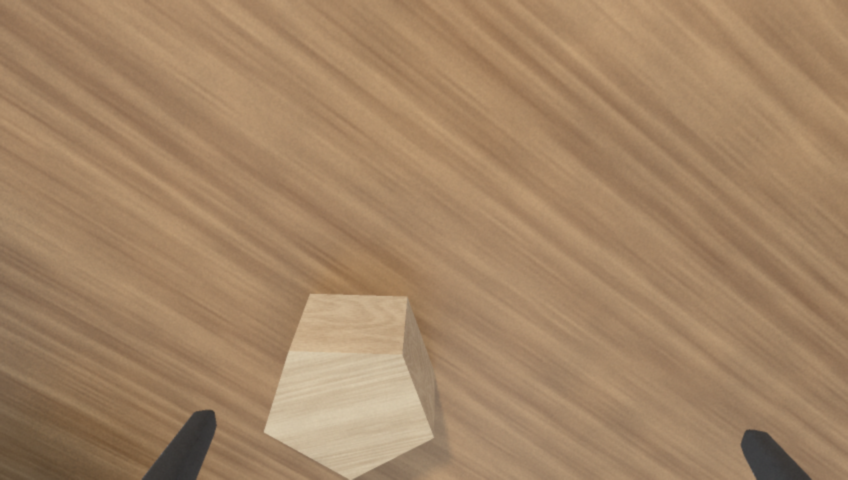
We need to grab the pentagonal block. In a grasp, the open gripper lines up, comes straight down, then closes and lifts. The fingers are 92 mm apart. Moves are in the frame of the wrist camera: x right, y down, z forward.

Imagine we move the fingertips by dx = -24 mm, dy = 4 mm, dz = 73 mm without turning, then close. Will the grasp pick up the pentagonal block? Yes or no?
Yes

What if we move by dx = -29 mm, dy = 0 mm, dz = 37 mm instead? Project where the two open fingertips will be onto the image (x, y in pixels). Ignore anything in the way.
(146, 372) and (534, 386)
